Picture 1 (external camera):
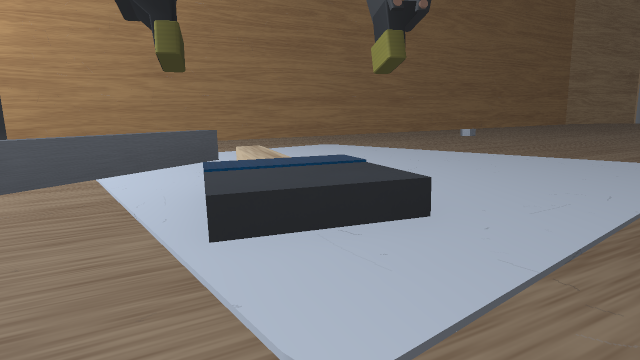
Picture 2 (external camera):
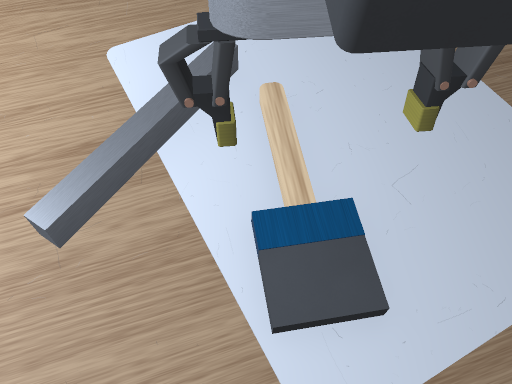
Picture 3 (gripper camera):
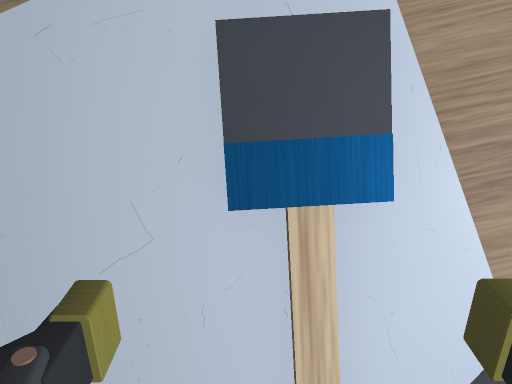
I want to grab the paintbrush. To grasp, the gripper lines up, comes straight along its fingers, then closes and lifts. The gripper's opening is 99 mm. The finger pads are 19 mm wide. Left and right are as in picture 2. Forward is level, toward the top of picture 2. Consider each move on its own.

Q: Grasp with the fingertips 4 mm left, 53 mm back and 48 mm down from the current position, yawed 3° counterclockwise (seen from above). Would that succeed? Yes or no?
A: Yes

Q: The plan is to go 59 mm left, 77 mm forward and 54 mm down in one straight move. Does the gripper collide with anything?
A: Yes.

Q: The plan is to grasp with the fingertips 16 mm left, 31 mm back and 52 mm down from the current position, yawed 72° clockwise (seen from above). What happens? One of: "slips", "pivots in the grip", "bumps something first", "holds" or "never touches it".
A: bumps something first

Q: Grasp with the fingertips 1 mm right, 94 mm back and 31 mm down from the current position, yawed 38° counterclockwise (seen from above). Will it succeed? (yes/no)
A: no

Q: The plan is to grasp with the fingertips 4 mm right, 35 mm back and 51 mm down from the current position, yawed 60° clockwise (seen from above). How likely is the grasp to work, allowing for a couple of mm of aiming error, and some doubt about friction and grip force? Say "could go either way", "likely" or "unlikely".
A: unlikely

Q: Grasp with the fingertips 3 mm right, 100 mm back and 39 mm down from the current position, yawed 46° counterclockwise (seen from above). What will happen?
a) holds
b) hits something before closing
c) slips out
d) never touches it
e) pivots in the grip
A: d

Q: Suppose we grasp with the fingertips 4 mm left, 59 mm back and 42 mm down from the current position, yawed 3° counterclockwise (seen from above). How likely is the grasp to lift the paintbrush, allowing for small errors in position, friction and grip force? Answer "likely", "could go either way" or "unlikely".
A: could go either way

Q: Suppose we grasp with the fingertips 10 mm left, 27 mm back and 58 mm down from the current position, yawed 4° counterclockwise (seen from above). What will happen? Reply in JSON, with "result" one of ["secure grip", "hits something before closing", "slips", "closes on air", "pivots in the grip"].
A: {"result": "hits something before closing"}
